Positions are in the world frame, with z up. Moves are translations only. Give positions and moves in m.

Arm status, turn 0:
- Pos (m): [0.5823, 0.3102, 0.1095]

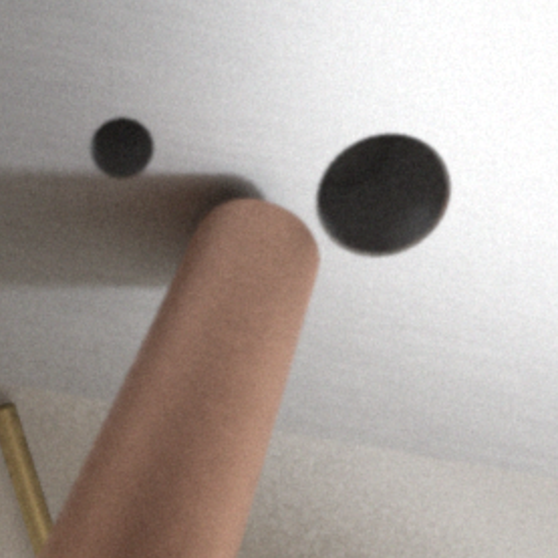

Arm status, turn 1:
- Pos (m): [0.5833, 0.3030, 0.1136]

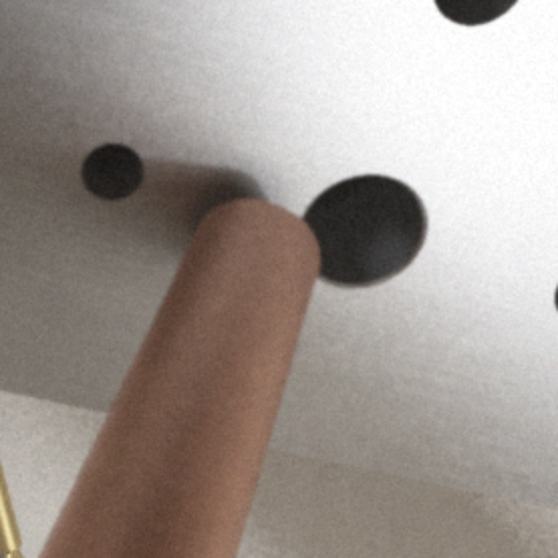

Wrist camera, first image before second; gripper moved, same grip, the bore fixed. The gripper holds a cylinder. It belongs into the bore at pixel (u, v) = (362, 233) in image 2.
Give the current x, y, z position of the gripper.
[0.5833, 0.3030, 0.1136]
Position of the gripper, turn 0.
[0.5823, 0.3102, 0.1095]
